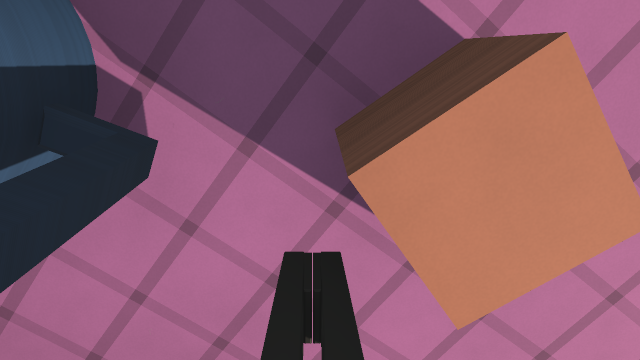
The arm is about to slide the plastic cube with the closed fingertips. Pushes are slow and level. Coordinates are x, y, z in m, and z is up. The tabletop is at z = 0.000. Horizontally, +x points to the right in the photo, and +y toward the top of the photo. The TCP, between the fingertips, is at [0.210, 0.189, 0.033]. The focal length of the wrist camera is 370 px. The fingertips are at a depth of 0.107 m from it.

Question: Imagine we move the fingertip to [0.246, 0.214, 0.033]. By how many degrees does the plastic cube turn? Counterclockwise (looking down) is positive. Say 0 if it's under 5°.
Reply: 0

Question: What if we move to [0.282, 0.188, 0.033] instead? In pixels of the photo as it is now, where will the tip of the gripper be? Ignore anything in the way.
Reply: [559, 276]

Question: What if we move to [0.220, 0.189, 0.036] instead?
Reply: [348, 282]

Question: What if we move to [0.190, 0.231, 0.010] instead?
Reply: [248, 118]

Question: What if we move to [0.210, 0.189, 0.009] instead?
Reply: [312, 237]

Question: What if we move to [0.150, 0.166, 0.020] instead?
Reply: [135, 314]

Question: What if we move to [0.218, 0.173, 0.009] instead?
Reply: [335, 275]
